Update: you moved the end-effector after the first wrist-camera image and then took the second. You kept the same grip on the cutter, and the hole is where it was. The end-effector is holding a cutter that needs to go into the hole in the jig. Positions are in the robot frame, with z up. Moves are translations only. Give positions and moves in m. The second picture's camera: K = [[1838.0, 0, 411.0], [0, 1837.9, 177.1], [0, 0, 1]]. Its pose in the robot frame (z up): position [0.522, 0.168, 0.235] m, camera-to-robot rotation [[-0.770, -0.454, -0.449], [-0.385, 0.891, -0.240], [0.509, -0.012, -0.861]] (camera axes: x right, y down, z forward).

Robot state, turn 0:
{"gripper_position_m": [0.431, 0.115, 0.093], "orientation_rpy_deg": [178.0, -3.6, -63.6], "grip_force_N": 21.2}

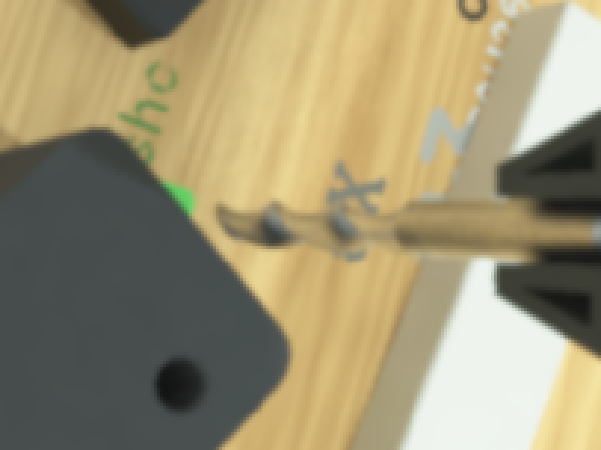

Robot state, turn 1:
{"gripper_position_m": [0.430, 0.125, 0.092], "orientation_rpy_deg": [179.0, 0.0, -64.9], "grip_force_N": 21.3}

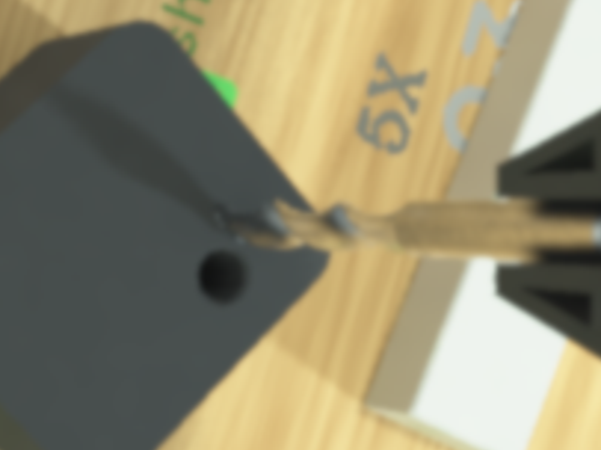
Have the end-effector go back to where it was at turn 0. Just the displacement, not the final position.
[0.001, -0.010, 0.001]
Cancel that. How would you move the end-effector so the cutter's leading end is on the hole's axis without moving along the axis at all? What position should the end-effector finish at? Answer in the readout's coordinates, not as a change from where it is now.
[0.427, 0.131, 0.092]
